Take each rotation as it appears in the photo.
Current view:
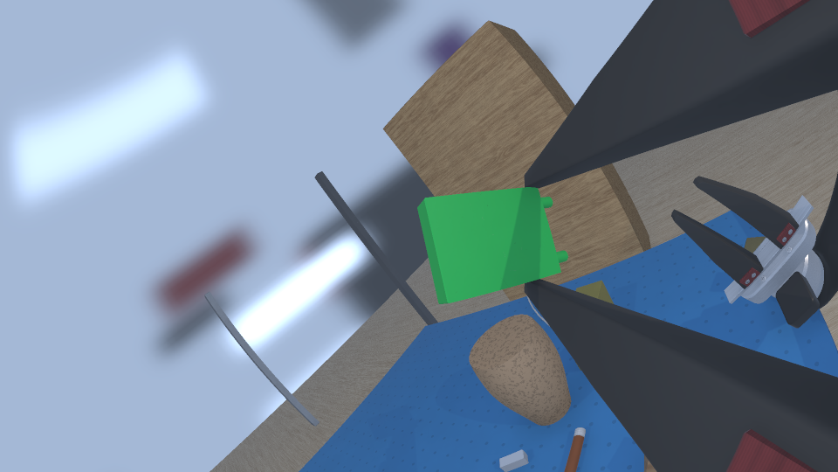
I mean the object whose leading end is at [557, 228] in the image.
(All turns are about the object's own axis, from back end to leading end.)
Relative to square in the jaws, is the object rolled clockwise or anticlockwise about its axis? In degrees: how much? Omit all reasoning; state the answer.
Anticlockwise, 14°
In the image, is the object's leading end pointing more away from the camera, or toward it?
Away
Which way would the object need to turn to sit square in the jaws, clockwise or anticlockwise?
Clockwise
